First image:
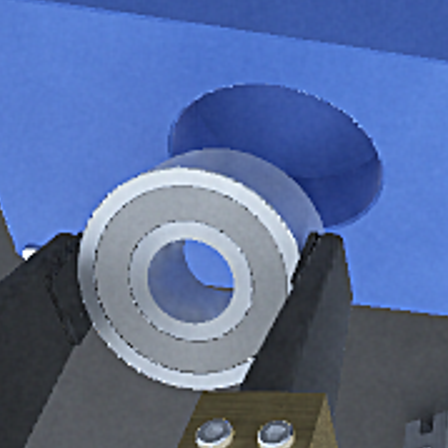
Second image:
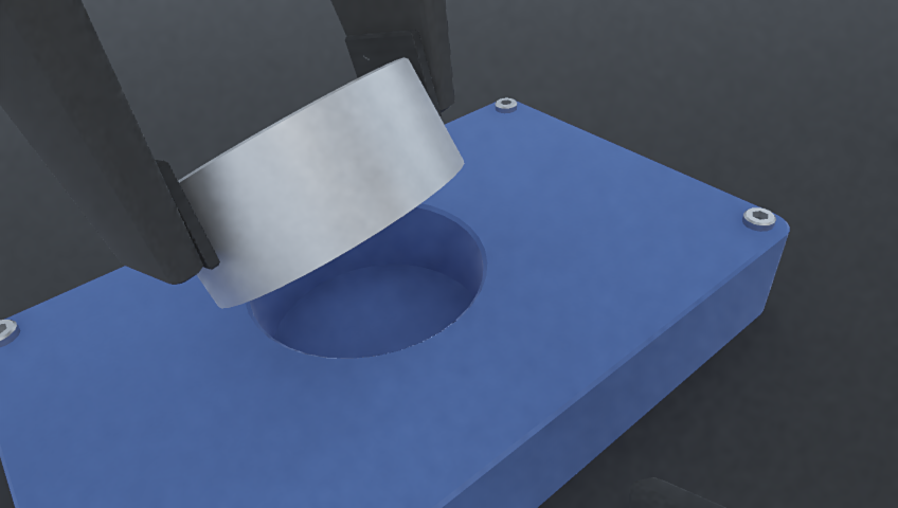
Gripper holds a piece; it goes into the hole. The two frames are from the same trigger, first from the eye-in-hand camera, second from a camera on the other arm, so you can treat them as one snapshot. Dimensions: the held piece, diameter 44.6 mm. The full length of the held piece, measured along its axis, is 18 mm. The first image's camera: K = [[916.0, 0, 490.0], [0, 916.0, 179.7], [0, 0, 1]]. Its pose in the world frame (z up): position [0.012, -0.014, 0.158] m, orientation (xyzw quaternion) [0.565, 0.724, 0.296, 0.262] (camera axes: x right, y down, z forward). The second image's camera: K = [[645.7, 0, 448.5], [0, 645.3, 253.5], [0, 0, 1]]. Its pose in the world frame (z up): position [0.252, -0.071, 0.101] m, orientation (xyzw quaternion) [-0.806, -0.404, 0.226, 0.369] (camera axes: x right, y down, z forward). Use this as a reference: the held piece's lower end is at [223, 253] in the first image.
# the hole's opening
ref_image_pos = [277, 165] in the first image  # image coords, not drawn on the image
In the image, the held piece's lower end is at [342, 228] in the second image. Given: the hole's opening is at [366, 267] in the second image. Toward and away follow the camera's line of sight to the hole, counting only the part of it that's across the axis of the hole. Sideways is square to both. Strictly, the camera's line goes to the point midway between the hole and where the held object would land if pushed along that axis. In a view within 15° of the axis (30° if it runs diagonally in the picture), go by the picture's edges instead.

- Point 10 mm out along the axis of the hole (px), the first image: [267, 199]
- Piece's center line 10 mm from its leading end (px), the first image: [206, 268]
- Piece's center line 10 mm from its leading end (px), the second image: [309, 174]
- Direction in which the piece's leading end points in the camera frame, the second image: [0.48, 0.84, 0.24]
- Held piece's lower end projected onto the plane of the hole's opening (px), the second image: [359, 310]
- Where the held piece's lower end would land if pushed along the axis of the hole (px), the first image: [243, 189]

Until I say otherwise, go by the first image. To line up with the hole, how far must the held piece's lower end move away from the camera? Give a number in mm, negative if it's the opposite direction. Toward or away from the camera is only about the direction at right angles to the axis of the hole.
-10.6

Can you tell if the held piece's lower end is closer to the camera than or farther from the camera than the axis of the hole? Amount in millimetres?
10.6 mm farther

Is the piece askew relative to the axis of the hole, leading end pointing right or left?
Right

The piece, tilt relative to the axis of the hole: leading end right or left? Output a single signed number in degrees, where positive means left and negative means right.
-13

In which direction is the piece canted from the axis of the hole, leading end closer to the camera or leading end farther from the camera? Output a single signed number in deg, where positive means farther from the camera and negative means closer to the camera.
31

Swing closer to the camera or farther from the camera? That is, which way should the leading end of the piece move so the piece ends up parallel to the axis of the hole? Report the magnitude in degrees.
31° closer

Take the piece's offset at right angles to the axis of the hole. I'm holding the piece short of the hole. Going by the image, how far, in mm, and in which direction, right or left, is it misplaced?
5.3 mm, left

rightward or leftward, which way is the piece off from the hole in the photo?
leftward
